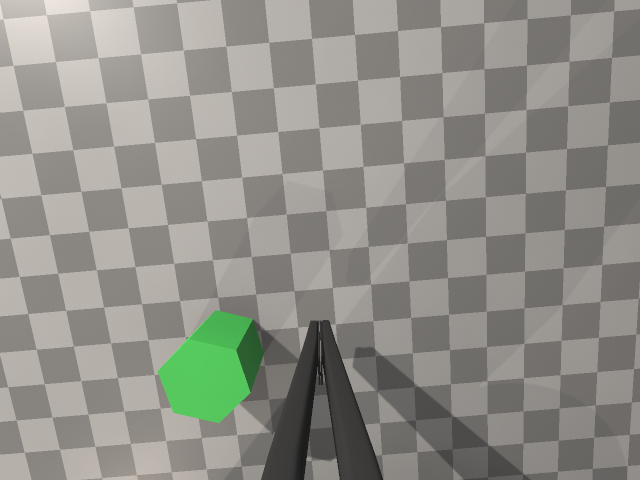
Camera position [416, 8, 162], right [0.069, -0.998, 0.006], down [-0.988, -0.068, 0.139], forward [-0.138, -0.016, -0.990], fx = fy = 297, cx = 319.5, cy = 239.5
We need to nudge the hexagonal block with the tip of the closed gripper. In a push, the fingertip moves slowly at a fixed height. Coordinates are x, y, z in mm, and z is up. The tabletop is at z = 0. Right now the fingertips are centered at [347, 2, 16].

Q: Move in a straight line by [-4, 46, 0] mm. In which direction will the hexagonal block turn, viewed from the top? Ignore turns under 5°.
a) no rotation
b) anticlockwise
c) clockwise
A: b
